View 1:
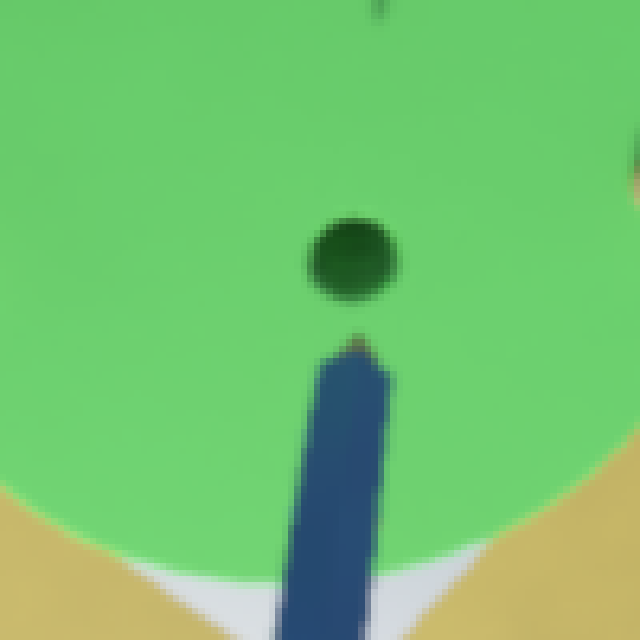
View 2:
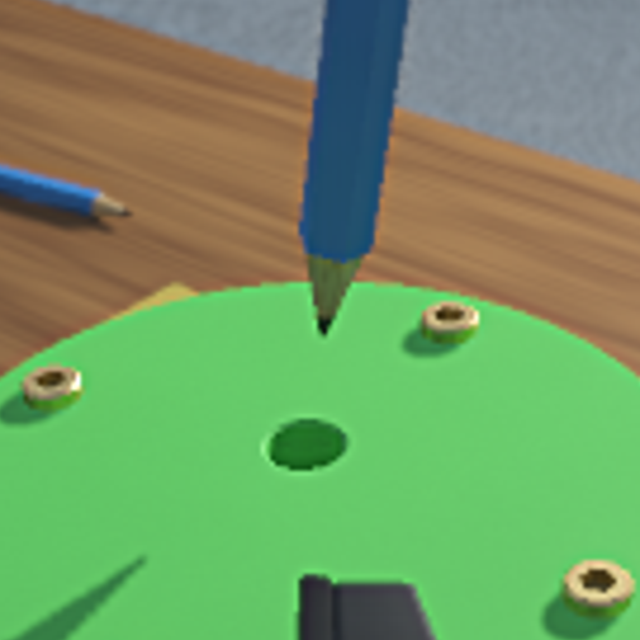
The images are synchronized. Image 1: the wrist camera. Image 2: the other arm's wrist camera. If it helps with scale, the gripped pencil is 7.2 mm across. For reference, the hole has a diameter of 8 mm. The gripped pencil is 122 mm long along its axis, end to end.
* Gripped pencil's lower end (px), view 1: (359, 336)
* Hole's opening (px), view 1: (353, 258)
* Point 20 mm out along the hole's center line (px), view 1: (377, 336)
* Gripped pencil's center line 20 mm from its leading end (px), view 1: (345, 438)
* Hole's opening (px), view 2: (304, 444)
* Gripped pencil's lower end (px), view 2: (323, 334)
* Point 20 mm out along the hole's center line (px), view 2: (293, 271)
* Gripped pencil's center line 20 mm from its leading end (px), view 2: (347, 152)
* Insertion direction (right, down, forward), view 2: [0.04, 0.77, 0.64]
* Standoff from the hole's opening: 11.7 mm
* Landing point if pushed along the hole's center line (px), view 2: (328, 430)
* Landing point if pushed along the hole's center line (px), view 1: (346, 290)
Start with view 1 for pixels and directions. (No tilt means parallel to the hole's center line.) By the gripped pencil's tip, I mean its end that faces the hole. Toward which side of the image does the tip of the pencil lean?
Right
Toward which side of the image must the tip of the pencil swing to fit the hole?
Left
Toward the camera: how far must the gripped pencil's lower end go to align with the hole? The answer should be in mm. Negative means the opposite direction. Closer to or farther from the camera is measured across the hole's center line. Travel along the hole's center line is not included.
2.9
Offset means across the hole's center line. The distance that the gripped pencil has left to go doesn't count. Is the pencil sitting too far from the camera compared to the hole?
Yes
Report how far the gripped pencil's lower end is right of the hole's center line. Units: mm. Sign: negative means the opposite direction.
-1.5
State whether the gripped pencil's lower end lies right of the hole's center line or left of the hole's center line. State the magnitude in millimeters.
1.5 mm left
